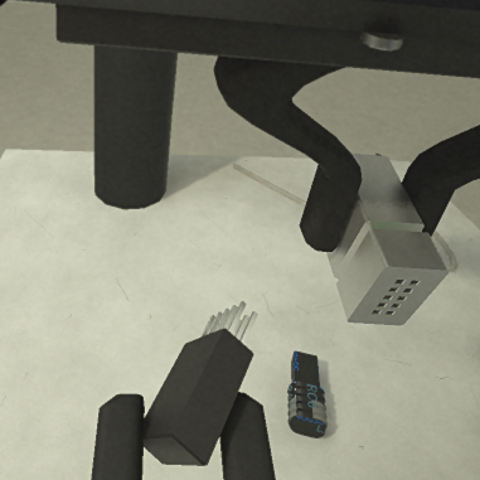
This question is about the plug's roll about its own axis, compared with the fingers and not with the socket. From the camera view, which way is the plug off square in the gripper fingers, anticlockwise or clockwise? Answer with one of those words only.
clockwise
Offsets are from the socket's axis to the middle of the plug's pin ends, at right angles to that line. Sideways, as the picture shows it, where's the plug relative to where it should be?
Too far left
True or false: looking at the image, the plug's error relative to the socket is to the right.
False
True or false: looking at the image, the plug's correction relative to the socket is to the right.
True
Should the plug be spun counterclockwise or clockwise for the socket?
Counterclockwise
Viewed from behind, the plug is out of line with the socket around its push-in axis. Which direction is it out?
Clockwise
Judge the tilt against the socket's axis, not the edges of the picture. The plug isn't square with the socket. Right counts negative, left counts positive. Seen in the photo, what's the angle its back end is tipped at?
28°
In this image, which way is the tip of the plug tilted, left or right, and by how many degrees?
Right, 28 degrees
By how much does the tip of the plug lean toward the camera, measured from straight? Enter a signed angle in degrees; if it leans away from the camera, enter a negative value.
-11°
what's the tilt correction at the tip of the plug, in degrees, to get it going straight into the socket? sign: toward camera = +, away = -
+11°
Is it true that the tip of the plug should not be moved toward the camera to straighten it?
No
